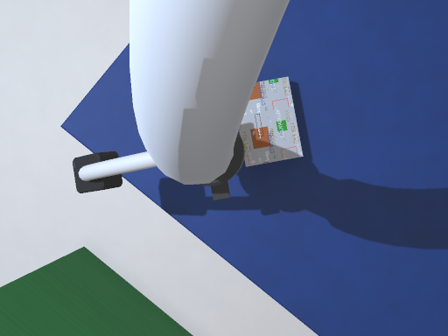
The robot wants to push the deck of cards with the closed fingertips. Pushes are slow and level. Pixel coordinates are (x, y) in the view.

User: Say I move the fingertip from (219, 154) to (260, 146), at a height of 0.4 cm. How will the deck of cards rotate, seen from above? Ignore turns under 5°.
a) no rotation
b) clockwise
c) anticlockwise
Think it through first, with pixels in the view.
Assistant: In the view, it goes mostly right.
The center of mass is at (266, 122).
The push's line passes below the center of mass.
Pushing right, below the center of mass, turns it counterclockwise.
Answer: c
